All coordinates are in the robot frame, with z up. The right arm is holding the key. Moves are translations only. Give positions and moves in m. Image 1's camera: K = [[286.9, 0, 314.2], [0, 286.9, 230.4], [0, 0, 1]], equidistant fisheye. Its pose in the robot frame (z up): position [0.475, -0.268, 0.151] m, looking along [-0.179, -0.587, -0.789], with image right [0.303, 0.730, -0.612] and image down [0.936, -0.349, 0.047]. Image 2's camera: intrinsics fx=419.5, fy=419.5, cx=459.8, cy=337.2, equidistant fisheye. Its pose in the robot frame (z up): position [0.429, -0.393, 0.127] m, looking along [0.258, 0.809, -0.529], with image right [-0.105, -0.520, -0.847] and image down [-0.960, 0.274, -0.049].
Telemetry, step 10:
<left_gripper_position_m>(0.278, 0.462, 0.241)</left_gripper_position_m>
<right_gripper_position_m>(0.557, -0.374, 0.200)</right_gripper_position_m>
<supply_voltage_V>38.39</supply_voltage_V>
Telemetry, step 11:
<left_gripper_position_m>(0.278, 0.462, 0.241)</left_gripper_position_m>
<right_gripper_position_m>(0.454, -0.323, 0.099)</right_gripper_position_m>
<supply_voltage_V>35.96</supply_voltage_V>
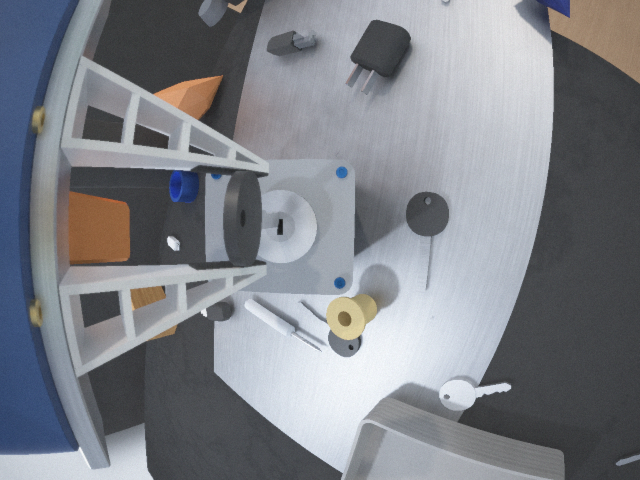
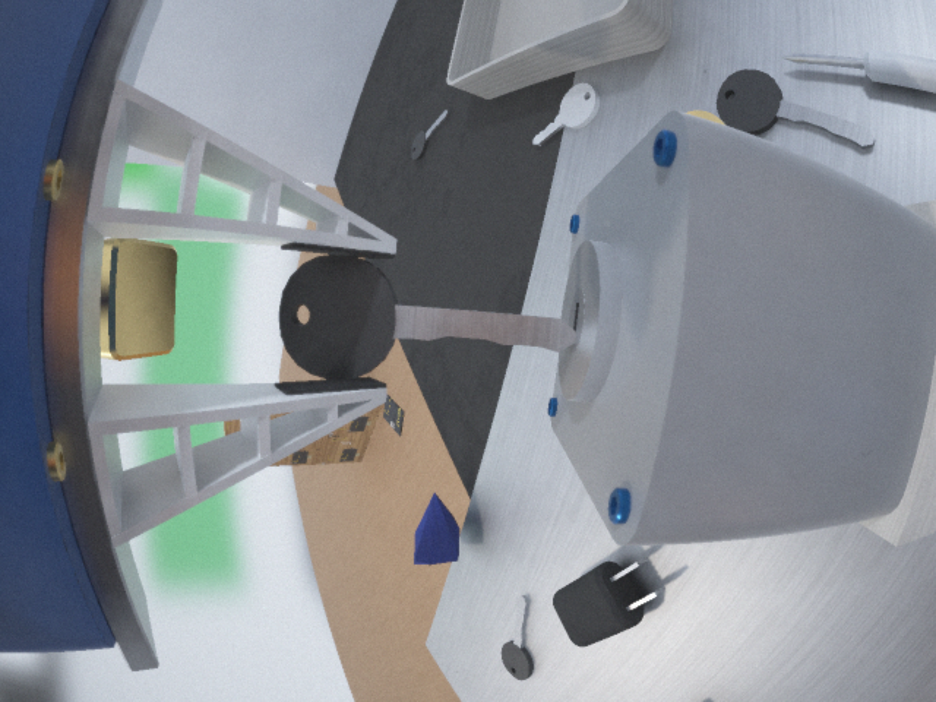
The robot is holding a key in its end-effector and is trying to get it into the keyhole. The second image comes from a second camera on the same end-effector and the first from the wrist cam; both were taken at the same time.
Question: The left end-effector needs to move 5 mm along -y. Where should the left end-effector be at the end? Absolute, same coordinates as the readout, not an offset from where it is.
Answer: (0.278, 0.457, 0.241)
